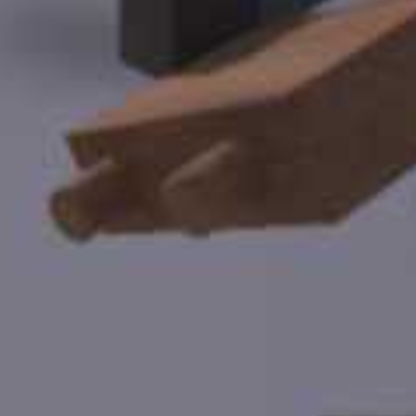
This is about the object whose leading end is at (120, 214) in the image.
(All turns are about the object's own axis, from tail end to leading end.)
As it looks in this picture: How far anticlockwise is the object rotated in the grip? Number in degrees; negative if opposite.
32
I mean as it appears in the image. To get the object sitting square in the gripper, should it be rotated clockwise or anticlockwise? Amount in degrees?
Clockwise, 32°
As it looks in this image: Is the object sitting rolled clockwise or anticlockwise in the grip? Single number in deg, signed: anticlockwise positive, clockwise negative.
32
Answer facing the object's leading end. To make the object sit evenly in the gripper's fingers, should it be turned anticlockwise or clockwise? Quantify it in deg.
Clockwise, 32°
